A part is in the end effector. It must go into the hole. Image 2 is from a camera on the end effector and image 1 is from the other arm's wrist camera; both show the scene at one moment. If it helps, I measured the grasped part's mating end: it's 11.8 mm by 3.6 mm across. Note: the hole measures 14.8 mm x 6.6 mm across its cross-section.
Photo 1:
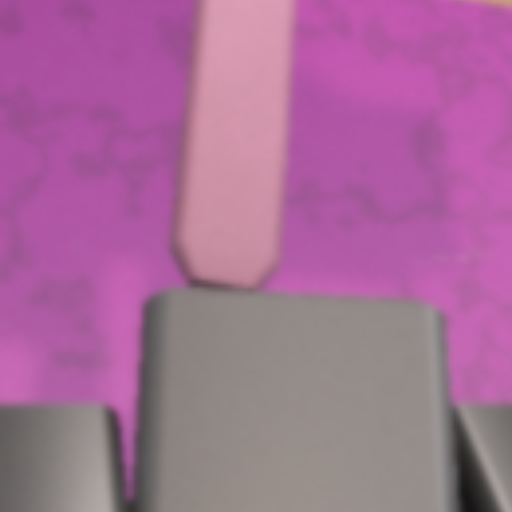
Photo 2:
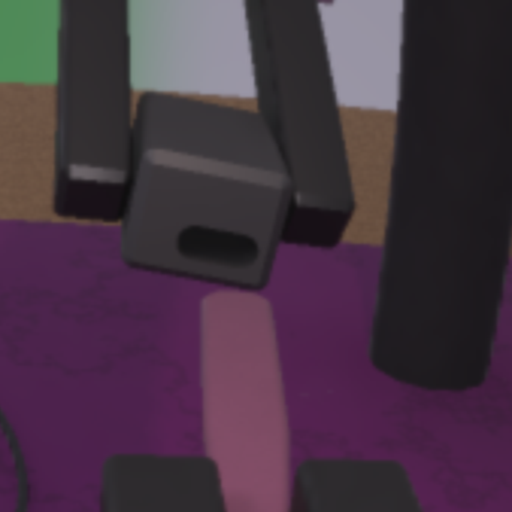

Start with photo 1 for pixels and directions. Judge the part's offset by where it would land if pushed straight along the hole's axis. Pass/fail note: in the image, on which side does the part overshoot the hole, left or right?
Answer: Left
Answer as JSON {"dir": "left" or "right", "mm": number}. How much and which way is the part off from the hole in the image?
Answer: {"dir": "left", "mm": 3.4}
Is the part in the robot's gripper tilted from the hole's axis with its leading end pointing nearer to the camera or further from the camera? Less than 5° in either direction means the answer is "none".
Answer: none
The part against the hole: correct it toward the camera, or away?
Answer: toward the camera
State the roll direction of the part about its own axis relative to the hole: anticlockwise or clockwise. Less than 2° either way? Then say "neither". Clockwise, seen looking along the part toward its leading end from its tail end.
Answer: Anticlockwise
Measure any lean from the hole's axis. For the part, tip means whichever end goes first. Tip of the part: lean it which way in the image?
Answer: Right
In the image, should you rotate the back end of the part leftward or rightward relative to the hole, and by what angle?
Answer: Leftward, 3.4°
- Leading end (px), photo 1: (221, 288)
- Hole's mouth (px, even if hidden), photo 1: (254, 371)
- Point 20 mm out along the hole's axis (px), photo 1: (255, 209)
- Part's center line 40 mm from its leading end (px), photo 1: (245, 10)
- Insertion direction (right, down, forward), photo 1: [-0.09, 0.84, -0.54]
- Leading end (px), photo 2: (235, 297)
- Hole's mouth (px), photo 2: (217, 247)
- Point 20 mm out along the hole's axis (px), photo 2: (226, 292)
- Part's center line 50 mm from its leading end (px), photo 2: (246, 434)
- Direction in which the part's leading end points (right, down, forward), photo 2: [0.13, -0.46, 0.88]
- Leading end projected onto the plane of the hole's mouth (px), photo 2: (230, 269)
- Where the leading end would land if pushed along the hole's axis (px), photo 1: (219, 390)
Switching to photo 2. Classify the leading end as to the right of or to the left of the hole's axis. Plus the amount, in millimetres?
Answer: Right, 1.4 mm
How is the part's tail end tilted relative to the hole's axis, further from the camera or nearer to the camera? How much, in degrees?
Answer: Nearer, 2.7°
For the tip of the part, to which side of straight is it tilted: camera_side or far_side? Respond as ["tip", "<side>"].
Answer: ["tip", "far_side"]
